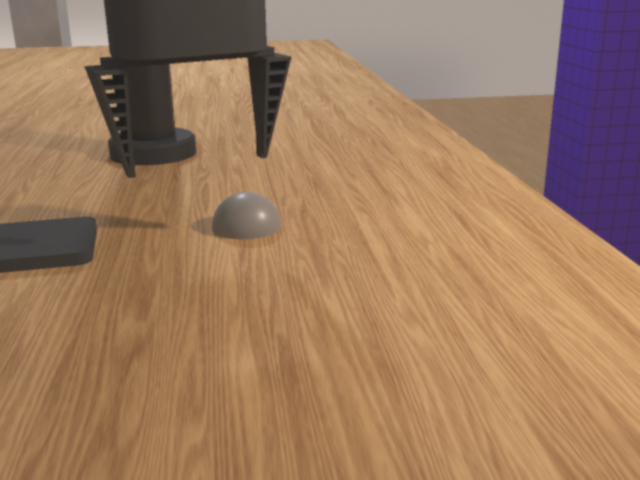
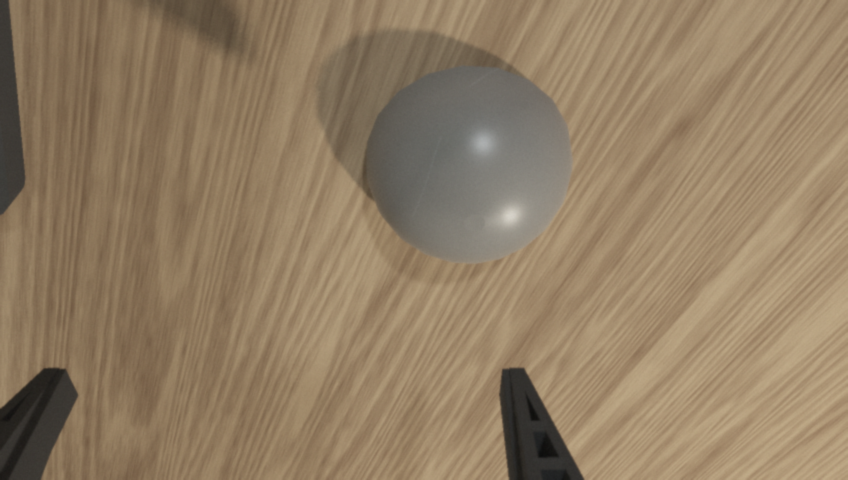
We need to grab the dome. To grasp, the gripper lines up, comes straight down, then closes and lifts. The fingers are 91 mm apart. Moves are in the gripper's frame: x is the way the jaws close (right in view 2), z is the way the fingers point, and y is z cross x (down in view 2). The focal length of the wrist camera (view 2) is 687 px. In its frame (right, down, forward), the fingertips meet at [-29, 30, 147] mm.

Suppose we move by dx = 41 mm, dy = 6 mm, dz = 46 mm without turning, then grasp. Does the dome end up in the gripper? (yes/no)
no
